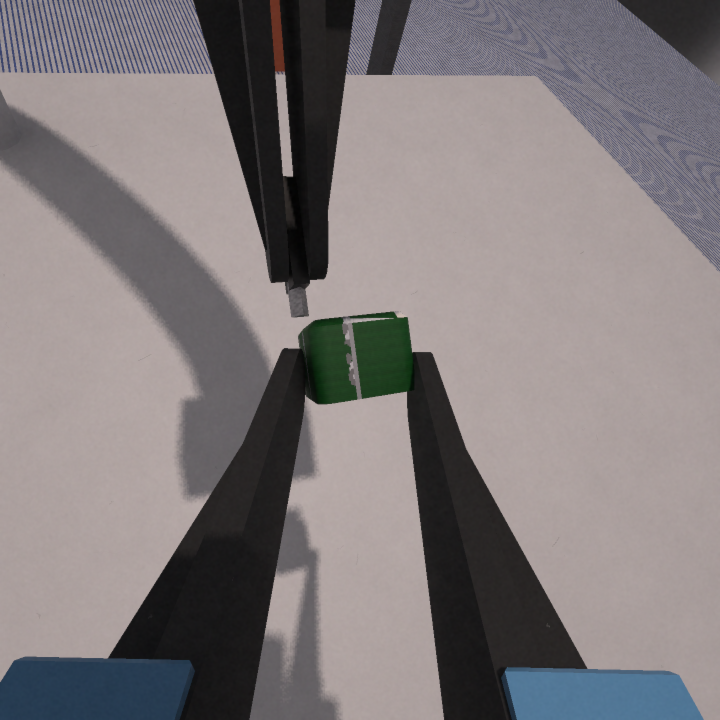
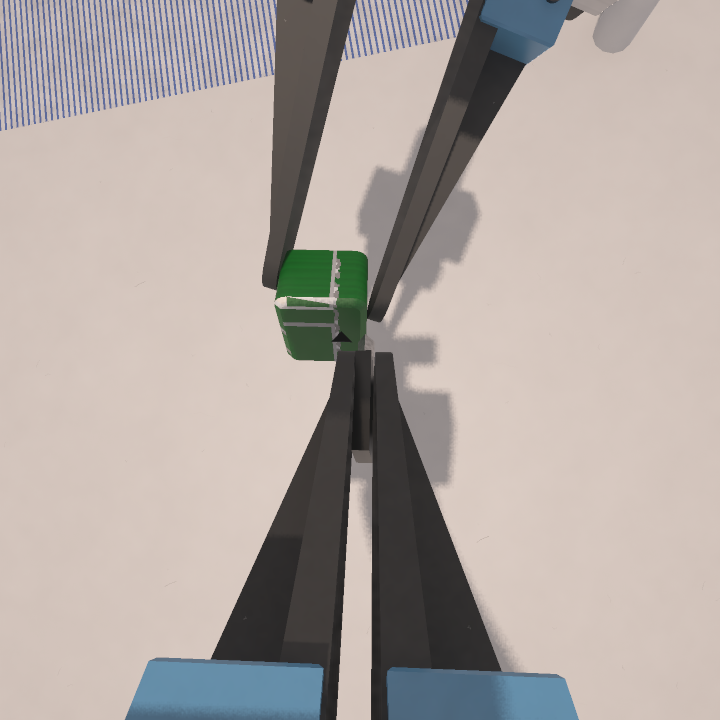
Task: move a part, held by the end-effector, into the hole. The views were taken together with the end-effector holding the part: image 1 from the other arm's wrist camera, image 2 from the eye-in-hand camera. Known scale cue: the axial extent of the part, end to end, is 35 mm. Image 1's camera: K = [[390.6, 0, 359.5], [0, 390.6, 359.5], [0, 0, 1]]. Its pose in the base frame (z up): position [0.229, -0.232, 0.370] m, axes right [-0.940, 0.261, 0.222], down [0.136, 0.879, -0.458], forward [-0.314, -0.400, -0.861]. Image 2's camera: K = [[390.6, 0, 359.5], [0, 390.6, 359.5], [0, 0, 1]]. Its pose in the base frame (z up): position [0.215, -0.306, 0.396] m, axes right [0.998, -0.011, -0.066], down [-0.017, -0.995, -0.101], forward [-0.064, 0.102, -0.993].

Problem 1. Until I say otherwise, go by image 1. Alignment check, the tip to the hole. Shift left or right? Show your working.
Tip at (301, 316), hole at (327, 323)
Gap along the axis ≈ 2.4 mm
Pushed straight in, it lands at (302, 325)
Its miss has a component of 25.1 px left
Scale that way ≈ 3.69 px/mm
Offset = 25.1 / 3.69 = 6.8 mm
So: right
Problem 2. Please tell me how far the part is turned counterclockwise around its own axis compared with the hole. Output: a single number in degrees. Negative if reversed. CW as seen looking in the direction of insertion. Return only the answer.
6
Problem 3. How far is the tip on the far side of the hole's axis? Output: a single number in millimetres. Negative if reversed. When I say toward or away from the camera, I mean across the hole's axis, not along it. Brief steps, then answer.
Image 1: tip at (301, 316), hole at (327, 323)
Image 2: tip at (365, 338), hole at (341, 338)
Let g be the gap along the axis, d the offset away from image 1's camera, and s the offset to the right in image 1
s ≈ -6.8 mm
In image 1 it looks 2.8 mm out along the axis: 1.0 g - 0.08 d = 2.8
In image 2 it looks -0.3 mm out along the axis: 0.82 g + 0.57 d - 0.05 s = -0.3
Solving: g = 2.4 mm, d = -4.6 mm
So: -4.6
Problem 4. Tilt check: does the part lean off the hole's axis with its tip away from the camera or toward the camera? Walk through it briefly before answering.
Tip at (301, 316)
30 mm back along its center line: (286, 205)
If it were straight, that would be at (286, 203)
The difference has a component of 2.1 px away from the camera
At about 1.49 px/mm, that's 2.1 / 1.49 = 1.4 mm
Its back end leans asin(1.4 / 30) = 3° that way, so its tip points toward the camera
So: toward
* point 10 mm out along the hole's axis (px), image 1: (322, 287)
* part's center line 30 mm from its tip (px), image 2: (362, 437)
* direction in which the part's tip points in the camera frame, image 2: [0.03, -0.87, 0.49]
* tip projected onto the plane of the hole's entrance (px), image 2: (366, 332)
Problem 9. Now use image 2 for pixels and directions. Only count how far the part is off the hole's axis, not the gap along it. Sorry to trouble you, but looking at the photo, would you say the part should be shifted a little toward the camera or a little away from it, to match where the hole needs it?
away
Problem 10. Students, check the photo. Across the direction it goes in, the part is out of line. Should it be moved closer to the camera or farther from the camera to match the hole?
Farther
